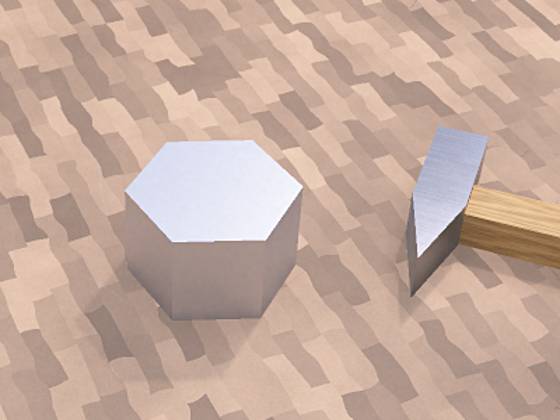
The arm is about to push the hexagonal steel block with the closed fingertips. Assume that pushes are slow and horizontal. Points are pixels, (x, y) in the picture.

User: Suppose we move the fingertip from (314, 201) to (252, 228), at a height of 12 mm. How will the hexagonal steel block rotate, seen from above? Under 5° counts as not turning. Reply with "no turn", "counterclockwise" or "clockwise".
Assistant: no turn

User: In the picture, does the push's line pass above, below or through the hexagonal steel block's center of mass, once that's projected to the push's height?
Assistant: Through it

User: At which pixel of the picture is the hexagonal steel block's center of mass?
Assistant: (213, 228)

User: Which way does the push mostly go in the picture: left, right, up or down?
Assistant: left
